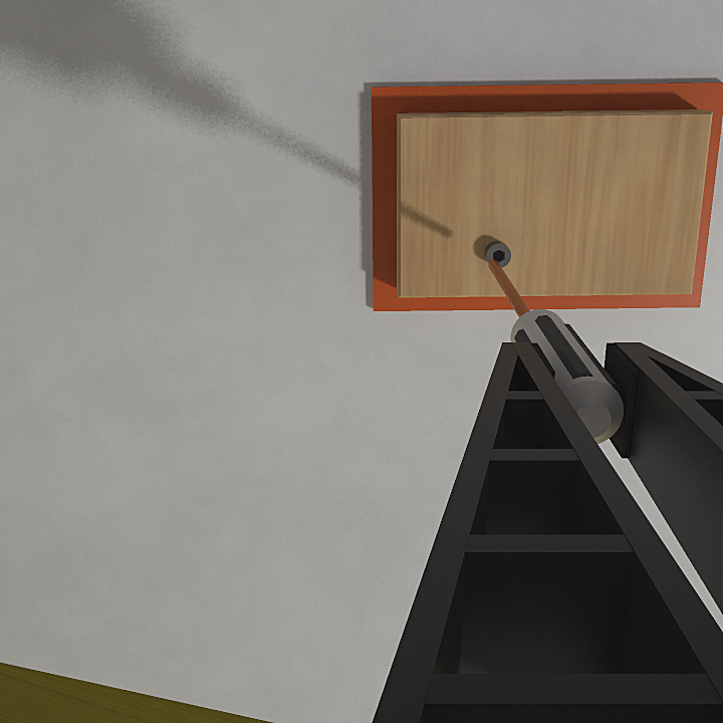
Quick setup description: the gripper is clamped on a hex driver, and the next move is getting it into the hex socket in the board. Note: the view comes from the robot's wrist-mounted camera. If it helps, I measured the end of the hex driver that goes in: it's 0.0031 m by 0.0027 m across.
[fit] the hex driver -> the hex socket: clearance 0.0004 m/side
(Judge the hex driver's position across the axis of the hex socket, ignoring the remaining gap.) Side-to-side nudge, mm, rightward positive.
3.4 mm
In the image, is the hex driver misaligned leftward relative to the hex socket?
Yes
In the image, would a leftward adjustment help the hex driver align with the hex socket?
No
